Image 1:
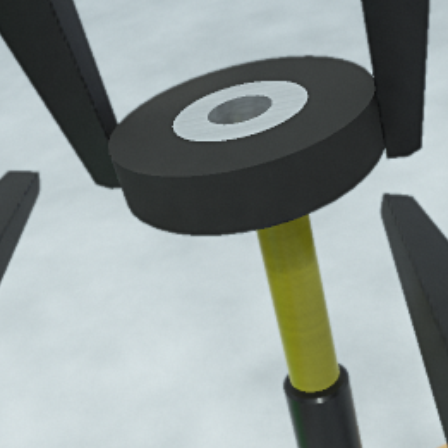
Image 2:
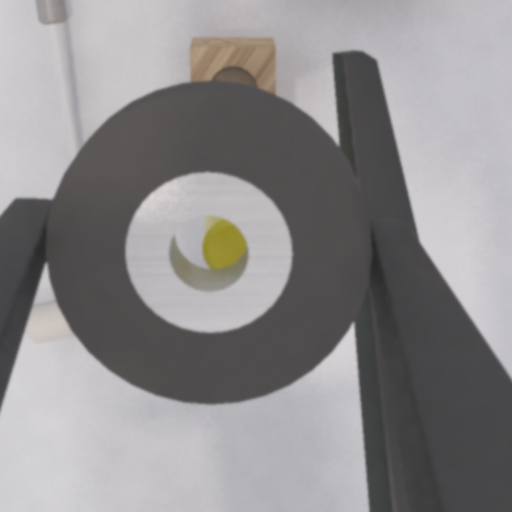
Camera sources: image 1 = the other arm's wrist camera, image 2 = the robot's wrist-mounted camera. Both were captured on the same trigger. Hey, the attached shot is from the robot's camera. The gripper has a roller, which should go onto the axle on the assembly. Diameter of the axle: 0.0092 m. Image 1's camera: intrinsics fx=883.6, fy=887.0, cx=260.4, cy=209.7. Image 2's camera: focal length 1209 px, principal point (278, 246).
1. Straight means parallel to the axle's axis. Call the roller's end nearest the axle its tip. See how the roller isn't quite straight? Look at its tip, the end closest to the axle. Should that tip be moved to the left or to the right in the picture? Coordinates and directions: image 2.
Left
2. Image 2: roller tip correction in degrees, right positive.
-2
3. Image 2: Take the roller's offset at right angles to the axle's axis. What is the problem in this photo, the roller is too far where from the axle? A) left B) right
A
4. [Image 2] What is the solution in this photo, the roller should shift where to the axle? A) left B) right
B
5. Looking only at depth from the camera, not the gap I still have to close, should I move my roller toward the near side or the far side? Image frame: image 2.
Toward the far side.
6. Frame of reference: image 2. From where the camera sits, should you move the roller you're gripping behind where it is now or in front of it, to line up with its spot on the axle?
Behind
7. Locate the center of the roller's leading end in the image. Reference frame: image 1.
(254, 167)
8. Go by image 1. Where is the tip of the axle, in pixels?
(272, 177)
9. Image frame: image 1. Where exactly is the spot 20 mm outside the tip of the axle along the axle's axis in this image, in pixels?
(247, 59)
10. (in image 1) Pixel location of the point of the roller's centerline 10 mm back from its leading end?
(240, 111)
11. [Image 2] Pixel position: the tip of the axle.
(234, 250)
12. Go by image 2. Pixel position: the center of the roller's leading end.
(212, 233)
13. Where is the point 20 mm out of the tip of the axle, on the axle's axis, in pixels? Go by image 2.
(234, 295)
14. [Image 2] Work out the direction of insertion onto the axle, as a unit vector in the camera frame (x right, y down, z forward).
[-0.04, -0.28, 0.96]
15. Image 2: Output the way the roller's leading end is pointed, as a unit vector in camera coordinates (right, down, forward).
[0.00, -0.28, 0.96]
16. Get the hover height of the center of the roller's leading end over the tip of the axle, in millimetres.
1 mm
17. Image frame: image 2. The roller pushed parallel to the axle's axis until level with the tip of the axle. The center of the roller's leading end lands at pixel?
(212, 231)
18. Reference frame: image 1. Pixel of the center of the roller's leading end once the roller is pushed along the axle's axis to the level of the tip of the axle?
(255, 171)
